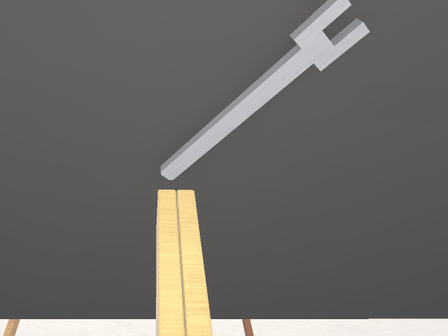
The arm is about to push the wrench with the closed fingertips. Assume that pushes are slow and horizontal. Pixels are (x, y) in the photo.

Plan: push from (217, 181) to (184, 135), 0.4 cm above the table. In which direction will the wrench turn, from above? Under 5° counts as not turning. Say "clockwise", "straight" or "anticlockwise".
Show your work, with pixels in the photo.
In the photo, it goes mostly up.
The center of mass is at (250, 101).
The push's line passes left of the center of mass.
Pushing up, left of the center of mass, turns it clockwise.
Answer: clockwise
